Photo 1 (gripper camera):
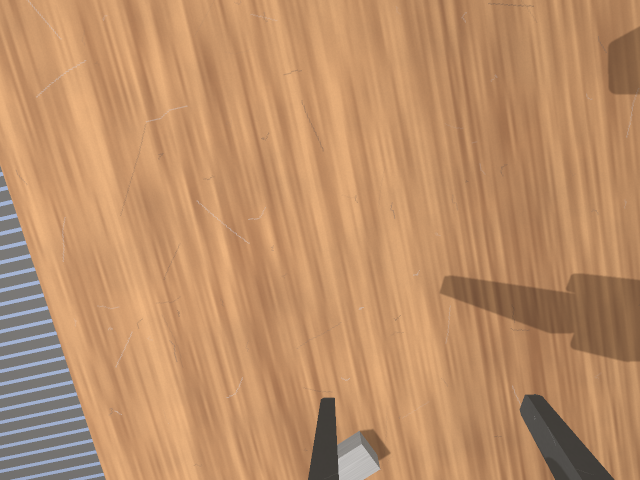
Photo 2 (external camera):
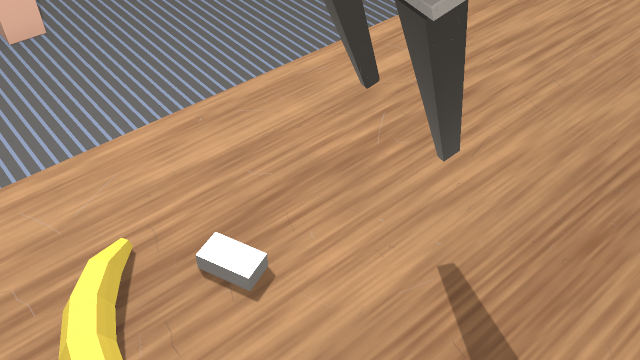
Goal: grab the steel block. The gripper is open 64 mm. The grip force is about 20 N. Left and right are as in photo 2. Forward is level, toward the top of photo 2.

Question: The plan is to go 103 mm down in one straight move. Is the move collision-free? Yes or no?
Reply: No
